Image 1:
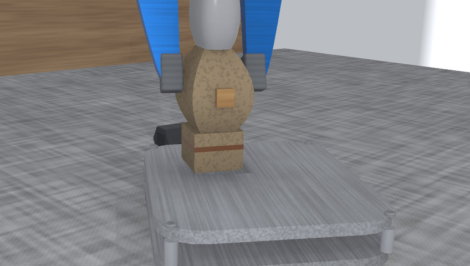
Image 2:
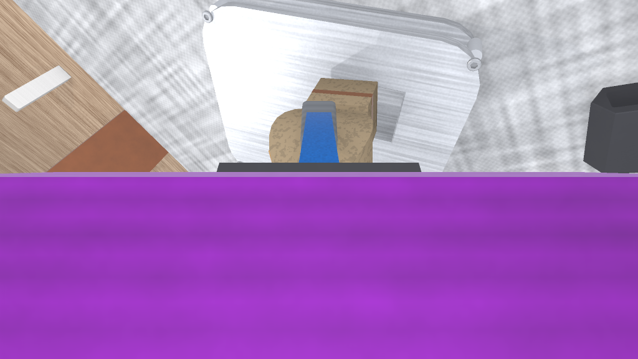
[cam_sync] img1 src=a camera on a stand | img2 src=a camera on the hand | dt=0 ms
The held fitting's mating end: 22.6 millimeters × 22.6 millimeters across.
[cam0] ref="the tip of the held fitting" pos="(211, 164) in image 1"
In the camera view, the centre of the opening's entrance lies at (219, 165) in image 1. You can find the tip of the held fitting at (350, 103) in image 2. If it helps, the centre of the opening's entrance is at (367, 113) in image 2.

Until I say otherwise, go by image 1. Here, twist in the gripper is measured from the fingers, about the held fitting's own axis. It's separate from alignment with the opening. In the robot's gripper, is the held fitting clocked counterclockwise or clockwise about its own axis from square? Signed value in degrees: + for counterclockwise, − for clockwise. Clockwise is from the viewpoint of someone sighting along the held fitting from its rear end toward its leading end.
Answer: 7
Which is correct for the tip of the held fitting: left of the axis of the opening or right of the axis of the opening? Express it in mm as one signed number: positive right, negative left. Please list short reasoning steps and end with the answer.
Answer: Leading end at (211, 164), opening at (219, 165)
Gap along the axis ≈ 2.8 mm
Pushed straight in, it lands at (211, 170)
Its miss has a component of 7.8 px left
Scale that way ≈ 2.13 px/mm
Offset = 7.8 / 2.13 = 3.7 mm
Answer: -3.7
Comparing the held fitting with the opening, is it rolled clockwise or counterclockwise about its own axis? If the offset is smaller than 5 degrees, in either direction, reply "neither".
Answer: counterclockwise
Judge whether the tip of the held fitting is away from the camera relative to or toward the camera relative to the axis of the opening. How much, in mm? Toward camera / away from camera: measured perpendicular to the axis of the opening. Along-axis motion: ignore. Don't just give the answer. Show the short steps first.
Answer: Image 1: leading end at (211, 164), opening at (219, 165)
Image 2: leading end at (350, 103), opening at (367, 113)
Let g be the gap along the axis, d the offset away from image 1's camera, and s the offset to the right in image 1
s ≈ -3.6 mm
In image 1 it looks 0.3 mm out along the axis: 0.95 g + 0.3 d = 0.3
In image 2 it looks -7.8 mm across the axis (right is positive): 1.0 d = -7.8
Solving: g = 2.8 mm, d = -7.8 mm
Answer: 7.8 mm toward
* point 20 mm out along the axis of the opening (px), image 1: (219, 124)
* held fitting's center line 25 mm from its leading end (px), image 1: (212, 111)
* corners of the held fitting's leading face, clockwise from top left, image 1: (182, 159), (226, 156), (241, 169), (195, 173)
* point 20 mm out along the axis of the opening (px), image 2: (355, 142)
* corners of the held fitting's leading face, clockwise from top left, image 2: (323, 77), (376, 81), (375, 127), (327, 122)
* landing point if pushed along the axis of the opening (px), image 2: (352, 99)
